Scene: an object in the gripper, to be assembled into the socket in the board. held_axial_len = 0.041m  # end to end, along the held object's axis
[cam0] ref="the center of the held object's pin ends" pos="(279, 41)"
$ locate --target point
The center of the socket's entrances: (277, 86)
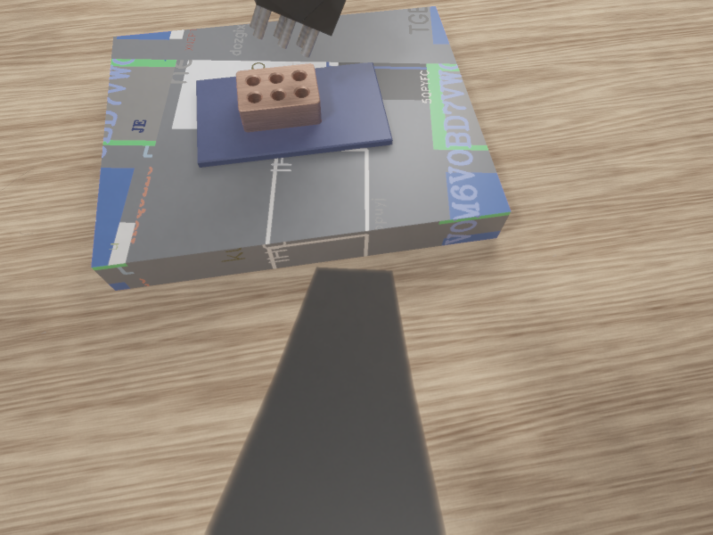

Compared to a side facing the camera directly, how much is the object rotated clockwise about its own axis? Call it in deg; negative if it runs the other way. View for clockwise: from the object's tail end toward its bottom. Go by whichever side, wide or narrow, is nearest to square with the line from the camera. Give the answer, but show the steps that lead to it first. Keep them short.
Across its bottom, its midline runs from (252, 31) to (305, 51)
Square to the camera, that would run from (252, 28) to (306, 54)
So it's rolled about 16° counterclockwise
So: -16
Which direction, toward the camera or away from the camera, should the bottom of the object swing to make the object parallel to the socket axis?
Away
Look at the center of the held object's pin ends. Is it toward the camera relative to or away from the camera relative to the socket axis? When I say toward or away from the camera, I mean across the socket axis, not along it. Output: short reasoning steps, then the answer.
Bottom at (279, 41), socket at (277, 86)
Gap along the axis ≈ 20.3 mm
Pushed straight in, it lands at (284, 75)
Its miss has a component of 9.6 px away from the camera
Scale that way ≈ 1.38 px/mm
Offset = 9.6 / 1.38 = 7.0 mm
So: Away
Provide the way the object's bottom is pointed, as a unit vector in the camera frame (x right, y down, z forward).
[-0.43, 0.72, 0.55]
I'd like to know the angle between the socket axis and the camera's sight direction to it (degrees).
48°
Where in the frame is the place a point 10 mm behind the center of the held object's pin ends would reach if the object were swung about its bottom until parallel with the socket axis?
(277, 22)
